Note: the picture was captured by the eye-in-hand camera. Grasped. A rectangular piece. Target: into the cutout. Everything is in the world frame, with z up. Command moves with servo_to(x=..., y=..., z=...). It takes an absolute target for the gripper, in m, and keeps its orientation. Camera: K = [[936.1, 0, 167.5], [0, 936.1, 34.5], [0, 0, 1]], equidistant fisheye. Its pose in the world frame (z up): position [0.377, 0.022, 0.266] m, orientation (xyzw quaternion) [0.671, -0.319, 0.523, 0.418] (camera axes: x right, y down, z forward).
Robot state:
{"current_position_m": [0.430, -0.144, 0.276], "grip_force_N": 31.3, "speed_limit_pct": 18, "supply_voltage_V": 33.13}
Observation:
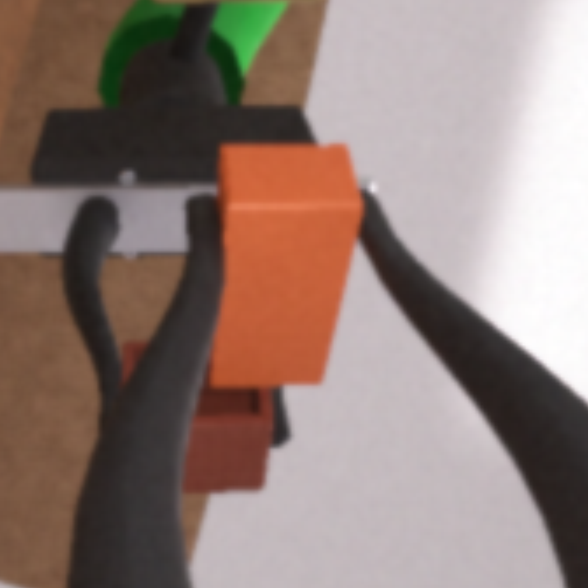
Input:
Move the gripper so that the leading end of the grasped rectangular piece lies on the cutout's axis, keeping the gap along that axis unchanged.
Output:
servo_to(x=0.424, y=-0.142, z=0.263)
